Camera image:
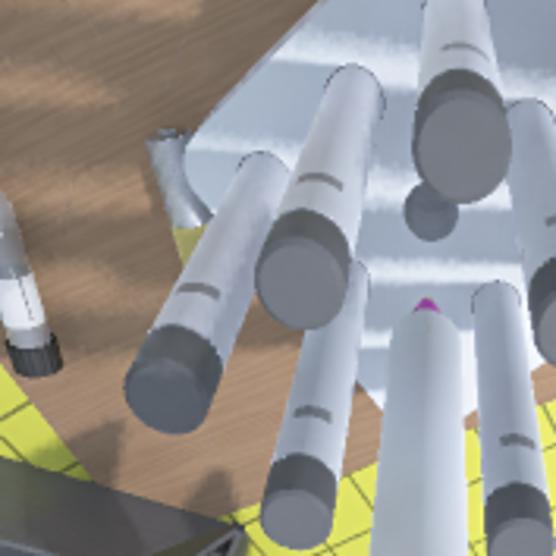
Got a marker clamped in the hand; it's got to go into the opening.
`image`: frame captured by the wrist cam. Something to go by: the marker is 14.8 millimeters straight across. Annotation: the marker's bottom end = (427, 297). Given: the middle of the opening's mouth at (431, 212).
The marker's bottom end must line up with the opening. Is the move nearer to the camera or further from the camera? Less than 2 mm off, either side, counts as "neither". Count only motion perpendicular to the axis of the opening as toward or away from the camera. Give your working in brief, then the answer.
Leading end at (427, 297), opening at (431, 212)
Gap along the axis ≈ 69.2 mm
Pushed straight in, it lands at (430, 199)
Its miss has a component of 13.0 px nearer to the camera
Scale that way ≈ 3.88 px/mm
Offset = 13.0 / 3.88 = 3.4 mm
Final answer: Further

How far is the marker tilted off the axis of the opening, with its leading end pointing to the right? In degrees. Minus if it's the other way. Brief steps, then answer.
Leading end at (427, 297)
50 mm back along its center line: (423, 405)
If it were straight, that would be at (423, 405)
The difference has a component of 0.0 px to the left
At about 5.36 px/mm, that's 0.0 / 5.36 = 0.0 mm
Its tail end leans asin(0.0 / 50) = 0° that way
Final answer: 0

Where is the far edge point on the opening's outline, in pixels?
(430, 241)

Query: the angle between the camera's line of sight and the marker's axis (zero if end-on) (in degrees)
22

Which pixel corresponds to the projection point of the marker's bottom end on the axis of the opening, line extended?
(427, 312)
